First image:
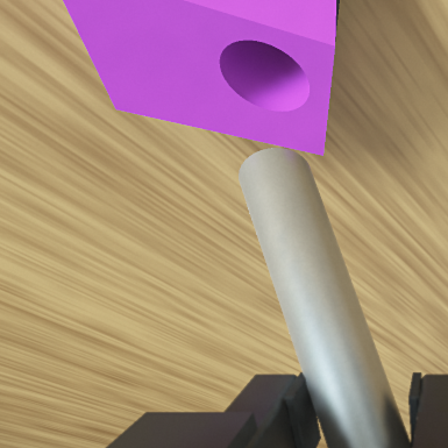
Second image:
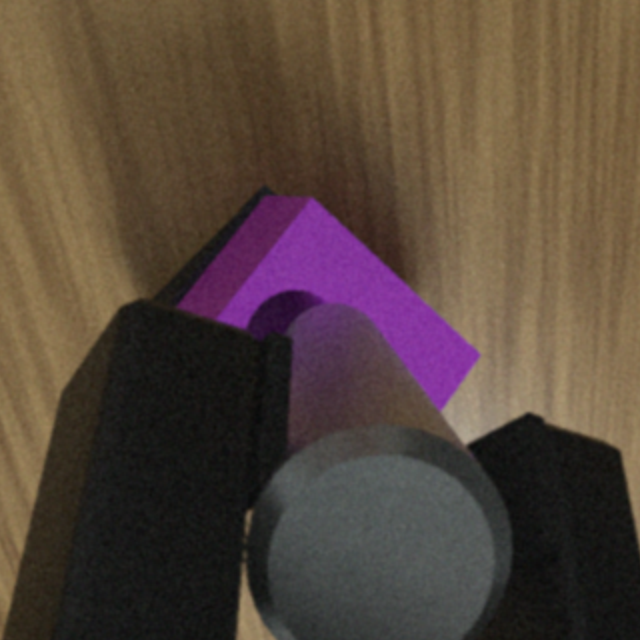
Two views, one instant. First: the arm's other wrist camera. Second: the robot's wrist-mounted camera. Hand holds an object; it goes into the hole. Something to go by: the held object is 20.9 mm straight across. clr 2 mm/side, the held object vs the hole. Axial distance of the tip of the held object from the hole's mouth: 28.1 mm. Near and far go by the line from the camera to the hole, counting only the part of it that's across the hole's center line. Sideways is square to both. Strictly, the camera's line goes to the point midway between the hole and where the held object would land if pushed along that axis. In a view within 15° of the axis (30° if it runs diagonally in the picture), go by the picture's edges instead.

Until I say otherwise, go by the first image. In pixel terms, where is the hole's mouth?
(266,78)
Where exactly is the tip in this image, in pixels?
(274,172)
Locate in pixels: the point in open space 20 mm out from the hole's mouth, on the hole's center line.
(263,141)
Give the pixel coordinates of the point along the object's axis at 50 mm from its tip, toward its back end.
(326,320)
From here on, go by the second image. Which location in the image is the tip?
(332,352)
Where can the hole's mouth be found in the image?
(293,340)
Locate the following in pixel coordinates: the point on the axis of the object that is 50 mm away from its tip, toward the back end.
(346,409)
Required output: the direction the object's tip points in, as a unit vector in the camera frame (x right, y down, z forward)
[-0.07, -0.10, 0.99]
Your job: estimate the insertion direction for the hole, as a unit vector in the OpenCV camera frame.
[-0.43, -0.14, 0.89]
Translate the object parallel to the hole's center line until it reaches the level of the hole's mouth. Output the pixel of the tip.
(286,329)
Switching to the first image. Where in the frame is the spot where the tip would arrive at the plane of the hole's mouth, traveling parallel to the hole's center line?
(277,84)
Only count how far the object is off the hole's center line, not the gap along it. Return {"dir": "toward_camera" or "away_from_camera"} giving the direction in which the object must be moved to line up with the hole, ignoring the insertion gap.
{"dir": "toward_camera"}
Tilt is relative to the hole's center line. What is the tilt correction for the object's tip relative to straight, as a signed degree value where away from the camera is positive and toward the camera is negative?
-13°
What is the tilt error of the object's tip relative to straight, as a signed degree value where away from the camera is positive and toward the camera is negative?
+13°
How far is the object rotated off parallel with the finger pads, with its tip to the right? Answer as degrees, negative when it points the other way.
-21
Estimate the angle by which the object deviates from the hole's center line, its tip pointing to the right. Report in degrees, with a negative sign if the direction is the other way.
-17
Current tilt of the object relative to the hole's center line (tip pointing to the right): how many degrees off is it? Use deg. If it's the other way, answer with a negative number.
-17
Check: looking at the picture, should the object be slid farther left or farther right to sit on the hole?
Farther left
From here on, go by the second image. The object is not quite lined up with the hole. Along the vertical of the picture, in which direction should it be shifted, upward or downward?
Downward
